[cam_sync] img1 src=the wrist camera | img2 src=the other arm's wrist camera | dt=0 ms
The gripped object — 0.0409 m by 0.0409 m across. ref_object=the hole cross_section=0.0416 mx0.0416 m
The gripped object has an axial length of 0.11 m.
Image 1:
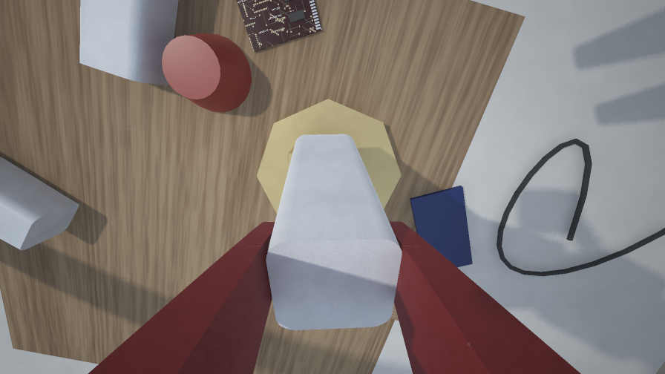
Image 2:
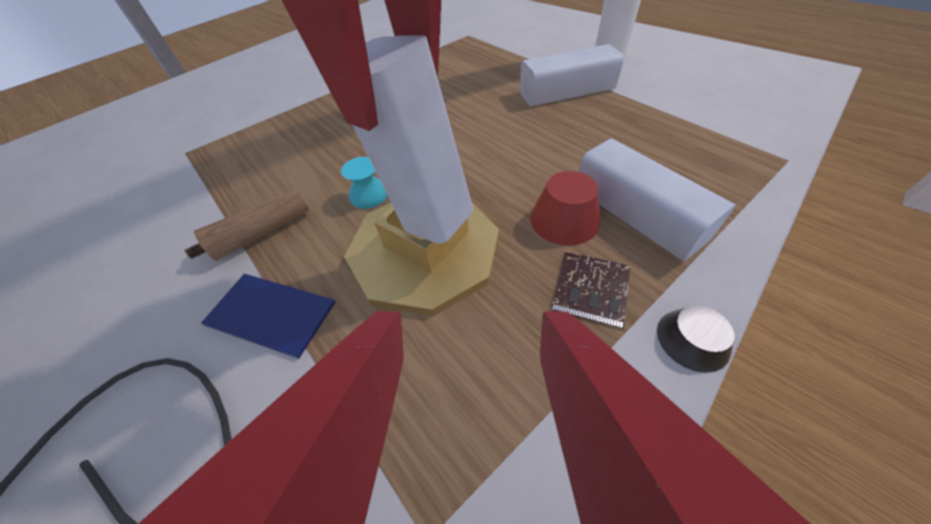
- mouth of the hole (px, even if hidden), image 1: (322, 185)
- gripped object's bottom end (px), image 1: (325, 162)
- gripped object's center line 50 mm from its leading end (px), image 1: (327, 197)
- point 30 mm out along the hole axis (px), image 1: (320, 199)
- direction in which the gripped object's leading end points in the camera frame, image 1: [-0.04, -0.46, 0.88]
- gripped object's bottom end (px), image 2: (438, 218)
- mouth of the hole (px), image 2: (420, 214)
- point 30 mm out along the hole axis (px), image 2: (413, 183)
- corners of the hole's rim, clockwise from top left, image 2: (382, 220), (417, 189), (458, 207), (424, 242)
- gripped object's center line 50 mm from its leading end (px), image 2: (415, 158)
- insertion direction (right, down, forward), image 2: [0.06, 0.61, 0.79]
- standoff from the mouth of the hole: 8.6 mm
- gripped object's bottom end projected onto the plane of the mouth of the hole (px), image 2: (439, 226)
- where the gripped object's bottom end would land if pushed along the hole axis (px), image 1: (325, 159)
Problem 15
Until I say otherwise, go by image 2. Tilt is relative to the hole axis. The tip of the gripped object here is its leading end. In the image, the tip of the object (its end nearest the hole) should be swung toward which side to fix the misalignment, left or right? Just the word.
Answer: left
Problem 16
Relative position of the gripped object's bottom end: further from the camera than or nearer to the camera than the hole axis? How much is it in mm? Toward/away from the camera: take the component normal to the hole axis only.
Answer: nearer, 16.5 mm
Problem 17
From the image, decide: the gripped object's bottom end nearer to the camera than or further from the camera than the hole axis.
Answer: nearer
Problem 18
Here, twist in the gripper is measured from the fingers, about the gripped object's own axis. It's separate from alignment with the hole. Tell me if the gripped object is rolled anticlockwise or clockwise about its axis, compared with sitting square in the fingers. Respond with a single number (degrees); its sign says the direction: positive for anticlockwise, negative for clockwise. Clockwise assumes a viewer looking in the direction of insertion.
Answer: 0
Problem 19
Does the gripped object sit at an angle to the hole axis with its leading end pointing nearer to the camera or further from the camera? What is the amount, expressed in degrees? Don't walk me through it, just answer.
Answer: nearer, 5 deg
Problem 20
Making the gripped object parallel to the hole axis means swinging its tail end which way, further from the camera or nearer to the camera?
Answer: nearer
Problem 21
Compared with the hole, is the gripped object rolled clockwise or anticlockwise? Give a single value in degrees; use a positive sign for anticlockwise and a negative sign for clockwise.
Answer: 0
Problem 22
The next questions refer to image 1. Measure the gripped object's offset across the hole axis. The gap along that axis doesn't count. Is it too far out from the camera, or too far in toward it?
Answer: Too far in toward the camera, 20.5 mm.
